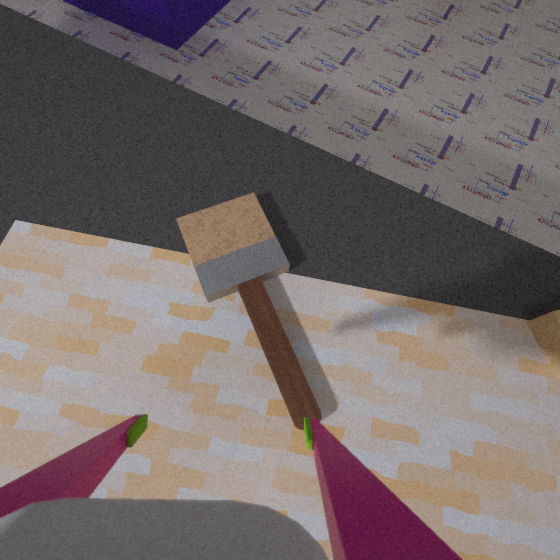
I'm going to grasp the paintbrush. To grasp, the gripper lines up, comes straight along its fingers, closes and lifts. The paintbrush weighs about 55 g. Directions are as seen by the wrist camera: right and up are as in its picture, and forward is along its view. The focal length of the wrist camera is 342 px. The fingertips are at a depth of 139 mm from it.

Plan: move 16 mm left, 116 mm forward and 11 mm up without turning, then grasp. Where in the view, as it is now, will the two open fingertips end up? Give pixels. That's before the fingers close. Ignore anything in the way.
(186, 341) and (271, 343)

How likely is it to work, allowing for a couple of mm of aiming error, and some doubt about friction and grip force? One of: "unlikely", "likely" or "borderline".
unlikely
